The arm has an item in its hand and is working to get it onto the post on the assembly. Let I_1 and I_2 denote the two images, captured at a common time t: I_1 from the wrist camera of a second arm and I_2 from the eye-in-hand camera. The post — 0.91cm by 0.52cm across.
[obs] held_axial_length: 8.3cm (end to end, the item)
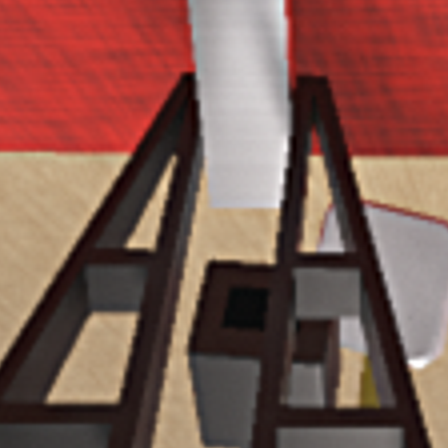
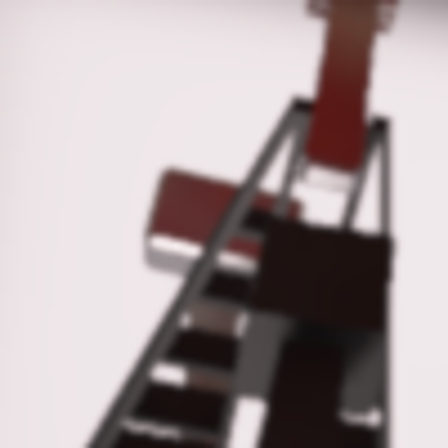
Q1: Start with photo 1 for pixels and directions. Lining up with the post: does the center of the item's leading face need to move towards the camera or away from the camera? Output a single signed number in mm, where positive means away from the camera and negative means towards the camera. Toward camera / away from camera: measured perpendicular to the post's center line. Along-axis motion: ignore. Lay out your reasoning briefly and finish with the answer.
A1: Leading end at (263, 309), post at (255, 194)
Gap along the axis ≈ 29.4 mm
Pushed straight on, it lands at (252, 161)
Its miss has a component of 33.4 px away from the camera
Scale that way ≈ 7.42 px/mm
Offset = 33.4 / 7.42 = 4.5 mm
Answer: -4.5

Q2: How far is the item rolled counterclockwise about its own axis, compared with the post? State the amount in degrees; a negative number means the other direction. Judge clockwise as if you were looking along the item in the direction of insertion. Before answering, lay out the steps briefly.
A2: Across its leading end, its midline runs from (195, 303) to (332, 314)
Matched to the post, that would run from (194, 308) to (332, 309)
So it's rolled about 4° counterclockwise
Answer: +4

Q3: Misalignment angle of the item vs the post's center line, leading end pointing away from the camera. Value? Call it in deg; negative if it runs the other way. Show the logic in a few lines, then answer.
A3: Leading end at (263, 309)
10 mm back along its center line: (268, 353)
If it were straight, that would be at (266, 353)
The difference has a component of 0.3 px towards the camera
At about 7.18 px/mm, that's 0.3 / 7.18 = 0.0 mm
Its rear end leans asin(0.0 / 10) = 0° that way
Answer: 0

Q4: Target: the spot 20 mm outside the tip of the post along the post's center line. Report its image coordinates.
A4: (262, 298)

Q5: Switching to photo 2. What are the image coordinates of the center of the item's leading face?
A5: (325, 265)

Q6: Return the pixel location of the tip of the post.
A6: (329, 179)

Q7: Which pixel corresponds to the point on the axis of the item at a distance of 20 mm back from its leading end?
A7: (311, 355)

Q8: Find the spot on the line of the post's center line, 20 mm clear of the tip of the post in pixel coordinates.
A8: (318, 252)

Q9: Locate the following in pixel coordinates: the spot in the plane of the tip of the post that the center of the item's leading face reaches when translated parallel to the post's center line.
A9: (340, 155)
